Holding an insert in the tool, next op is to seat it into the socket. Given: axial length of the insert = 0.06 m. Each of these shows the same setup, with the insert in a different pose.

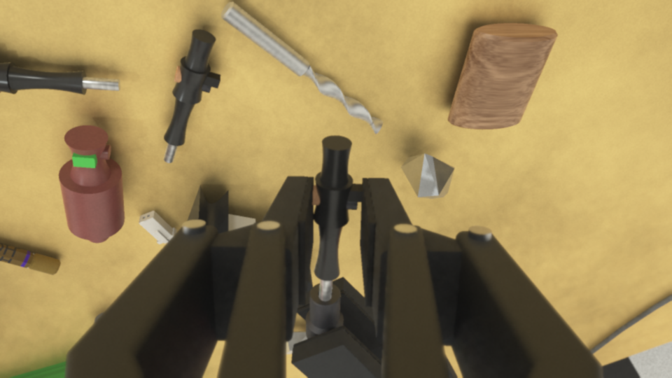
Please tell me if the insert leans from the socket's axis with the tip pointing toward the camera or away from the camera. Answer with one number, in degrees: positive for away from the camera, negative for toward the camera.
-4
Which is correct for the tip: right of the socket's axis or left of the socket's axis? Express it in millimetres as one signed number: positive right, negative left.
0.0
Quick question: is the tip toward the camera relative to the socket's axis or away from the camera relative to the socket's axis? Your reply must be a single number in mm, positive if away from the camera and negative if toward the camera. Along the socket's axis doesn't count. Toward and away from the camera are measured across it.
-2.9
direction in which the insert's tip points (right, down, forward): [-0.07, 0.82, 0.57]

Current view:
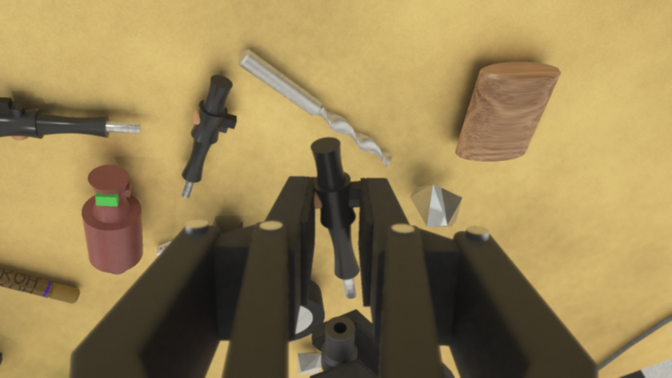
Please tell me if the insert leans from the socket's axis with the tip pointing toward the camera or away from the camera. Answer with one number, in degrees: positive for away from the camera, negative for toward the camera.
-1
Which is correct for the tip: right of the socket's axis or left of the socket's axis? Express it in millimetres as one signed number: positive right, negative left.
3.4
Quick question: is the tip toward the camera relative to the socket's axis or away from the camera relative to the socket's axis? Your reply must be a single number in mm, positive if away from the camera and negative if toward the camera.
1.7
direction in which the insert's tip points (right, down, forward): [0.13, 0.80, 0.59]

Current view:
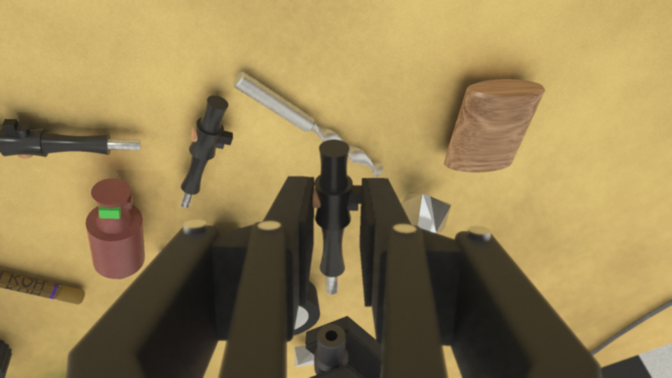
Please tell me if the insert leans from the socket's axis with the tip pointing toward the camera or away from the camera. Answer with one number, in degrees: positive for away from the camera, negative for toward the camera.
0
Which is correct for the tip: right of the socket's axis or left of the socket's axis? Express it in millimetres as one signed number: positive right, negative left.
0.0
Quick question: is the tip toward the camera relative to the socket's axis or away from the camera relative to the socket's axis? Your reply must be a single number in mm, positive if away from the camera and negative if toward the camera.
0.0
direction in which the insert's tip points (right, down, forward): [-0.01, 0.76, 0.65]
